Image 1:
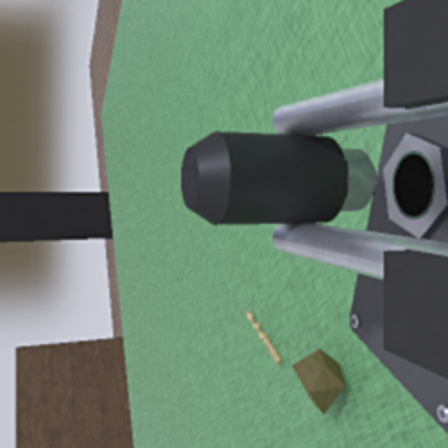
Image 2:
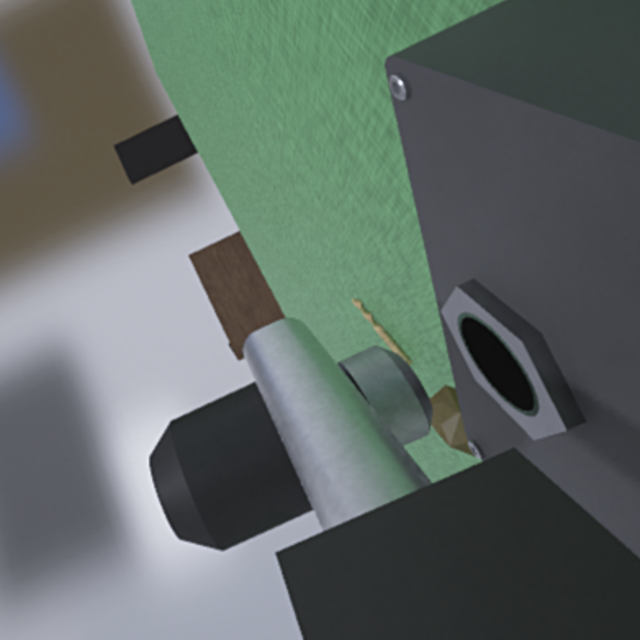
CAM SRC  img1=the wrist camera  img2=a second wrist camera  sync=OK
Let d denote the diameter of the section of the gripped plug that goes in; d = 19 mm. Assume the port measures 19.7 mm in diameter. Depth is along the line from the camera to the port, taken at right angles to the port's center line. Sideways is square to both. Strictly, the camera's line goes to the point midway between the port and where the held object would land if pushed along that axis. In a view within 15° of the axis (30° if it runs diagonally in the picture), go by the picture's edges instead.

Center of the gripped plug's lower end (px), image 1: [364, 179]
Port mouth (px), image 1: [412, 185]
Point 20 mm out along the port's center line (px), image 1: [357, 185]
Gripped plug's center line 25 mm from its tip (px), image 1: [291, 179]
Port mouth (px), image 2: [495, 362]
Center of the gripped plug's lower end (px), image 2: [411, 383]
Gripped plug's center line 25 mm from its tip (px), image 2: [300, 434]
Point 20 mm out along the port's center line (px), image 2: [402, 404]
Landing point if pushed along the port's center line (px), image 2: [484, 350]
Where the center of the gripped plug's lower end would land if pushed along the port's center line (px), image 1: [407, 180]
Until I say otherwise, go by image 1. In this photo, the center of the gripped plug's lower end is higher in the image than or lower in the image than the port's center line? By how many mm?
2 mm higher
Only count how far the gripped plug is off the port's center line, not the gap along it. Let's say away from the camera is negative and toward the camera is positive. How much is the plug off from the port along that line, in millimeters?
-3 mm
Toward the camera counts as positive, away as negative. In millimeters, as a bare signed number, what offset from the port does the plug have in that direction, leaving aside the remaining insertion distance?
-3
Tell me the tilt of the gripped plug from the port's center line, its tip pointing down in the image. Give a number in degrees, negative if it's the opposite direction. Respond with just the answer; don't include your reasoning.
0
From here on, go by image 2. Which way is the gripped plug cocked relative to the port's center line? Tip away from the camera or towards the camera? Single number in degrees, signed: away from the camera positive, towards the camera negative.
1
